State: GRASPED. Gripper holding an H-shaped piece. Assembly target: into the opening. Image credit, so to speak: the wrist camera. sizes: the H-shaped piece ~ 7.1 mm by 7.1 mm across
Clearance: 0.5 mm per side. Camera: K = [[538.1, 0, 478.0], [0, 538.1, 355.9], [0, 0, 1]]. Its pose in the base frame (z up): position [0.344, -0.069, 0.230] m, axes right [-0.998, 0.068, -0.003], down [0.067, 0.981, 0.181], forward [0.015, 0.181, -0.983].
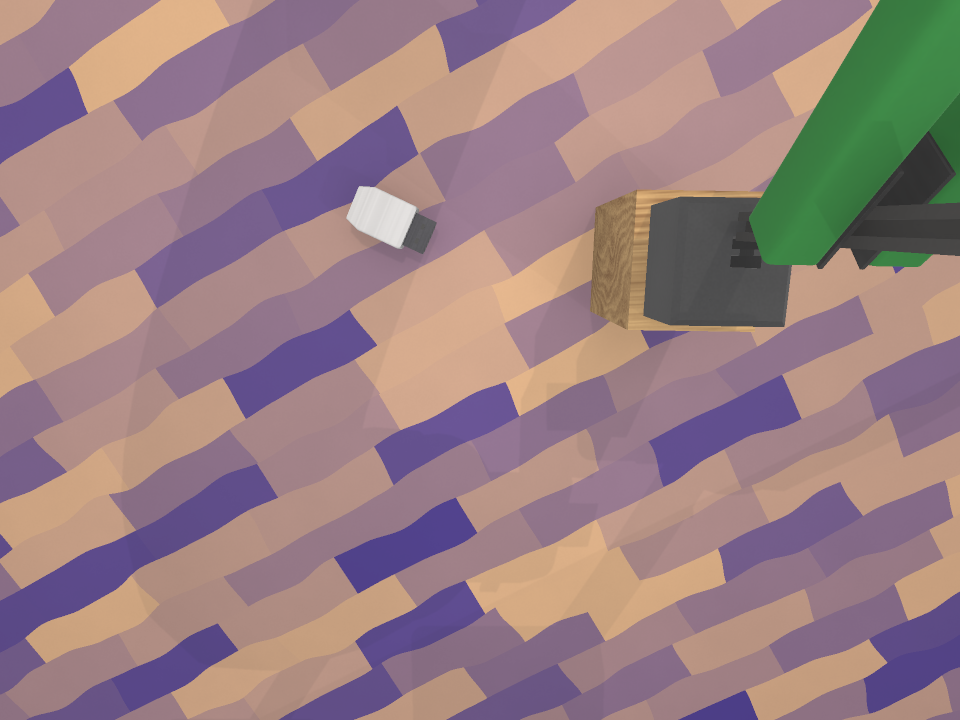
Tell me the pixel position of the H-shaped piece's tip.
(750,226)
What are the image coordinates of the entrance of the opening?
(746,252)
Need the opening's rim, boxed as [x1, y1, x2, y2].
[730, 236, 763, 268]
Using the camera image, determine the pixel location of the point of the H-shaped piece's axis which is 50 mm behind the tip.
(896,228)
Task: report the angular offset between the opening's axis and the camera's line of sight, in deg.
26°
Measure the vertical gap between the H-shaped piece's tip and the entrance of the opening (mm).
2.0 mm
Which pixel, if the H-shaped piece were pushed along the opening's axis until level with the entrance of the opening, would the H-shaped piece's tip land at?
(747,227)
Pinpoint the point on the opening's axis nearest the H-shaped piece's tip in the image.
(750,252)
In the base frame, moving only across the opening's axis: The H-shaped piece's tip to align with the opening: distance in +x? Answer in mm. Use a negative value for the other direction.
-0.1
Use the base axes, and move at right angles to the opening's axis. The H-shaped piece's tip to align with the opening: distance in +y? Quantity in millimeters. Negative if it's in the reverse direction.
6.5
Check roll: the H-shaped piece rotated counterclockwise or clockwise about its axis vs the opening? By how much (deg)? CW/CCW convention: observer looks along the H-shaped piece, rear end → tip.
0°
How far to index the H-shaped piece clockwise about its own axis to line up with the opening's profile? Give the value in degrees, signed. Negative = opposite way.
0
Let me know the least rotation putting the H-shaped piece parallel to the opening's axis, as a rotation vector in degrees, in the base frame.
[3, 0, 0]
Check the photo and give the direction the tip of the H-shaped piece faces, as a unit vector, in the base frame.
[-0.01, -0.06, -1.00]
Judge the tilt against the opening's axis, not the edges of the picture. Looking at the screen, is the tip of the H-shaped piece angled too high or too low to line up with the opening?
Too high
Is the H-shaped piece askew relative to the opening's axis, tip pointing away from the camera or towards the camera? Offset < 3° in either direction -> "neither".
neither
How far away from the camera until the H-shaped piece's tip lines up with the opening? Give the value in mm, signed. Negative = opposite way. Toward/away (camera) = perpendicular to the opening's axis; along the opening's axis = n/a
0.1
